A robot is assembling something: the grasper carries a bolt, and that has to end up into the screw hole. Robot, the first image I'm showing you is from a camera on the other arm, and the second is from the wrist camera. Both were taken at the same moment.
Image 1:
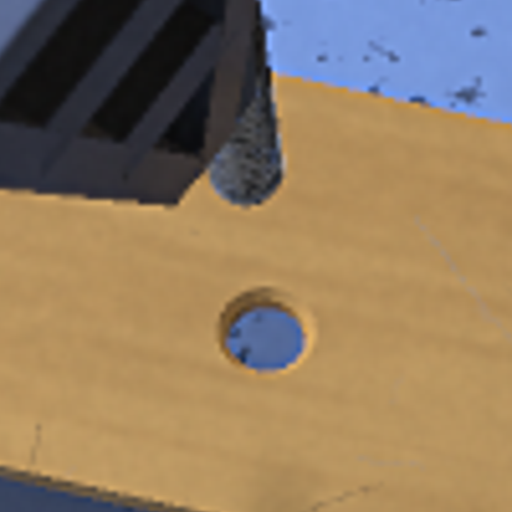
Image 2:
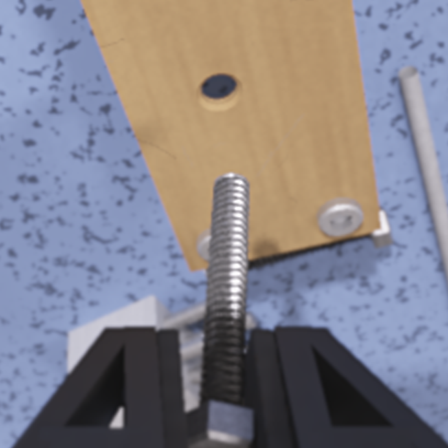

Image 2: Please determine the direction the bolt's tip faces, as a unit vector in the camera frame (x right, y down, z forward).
[0.13, -0.76, 0.64]
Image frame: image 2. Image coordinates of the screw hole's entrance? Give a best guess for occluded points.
(219, 92)
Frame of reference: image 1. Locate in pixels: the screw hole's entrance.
(266, 331)
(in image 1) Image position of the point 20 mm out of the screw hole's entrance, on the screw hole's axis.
(266, 150)
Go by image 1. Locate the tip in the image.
(246, 172)
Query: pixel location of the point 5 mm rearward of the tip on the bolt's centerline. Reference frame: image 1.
(239, 133)
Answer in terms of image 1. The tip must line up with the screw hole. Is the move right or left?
right
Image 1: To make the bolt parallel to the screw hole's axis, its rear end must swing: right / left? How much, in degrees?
right, 4 degrees
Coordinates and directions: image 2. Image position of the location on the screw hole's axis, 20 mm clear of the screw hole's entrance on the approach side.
(237, 207)
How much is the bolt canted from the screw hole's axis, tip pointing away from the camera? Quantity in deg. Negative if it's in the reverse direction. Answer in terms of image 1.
7
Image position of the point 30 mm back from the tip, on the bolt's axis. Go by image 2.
(219, 428)
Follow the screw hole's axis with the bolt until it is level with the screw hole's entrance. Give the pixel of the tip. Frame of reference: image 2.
(216, 86)
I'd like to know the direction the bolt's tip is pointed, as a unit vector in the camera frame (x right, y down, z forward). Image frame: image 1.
[0.04, 0.24, 0.97]
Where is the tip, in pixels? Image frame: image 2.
(231, 185)
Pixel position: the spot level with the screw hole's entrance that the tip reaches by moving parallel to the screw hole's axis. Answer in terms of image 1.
(248, 329)
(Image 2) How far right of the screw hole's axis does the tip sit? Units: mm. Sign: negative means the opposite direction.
0
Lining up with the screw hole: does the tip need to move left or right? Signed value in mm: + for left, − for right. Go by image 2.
0
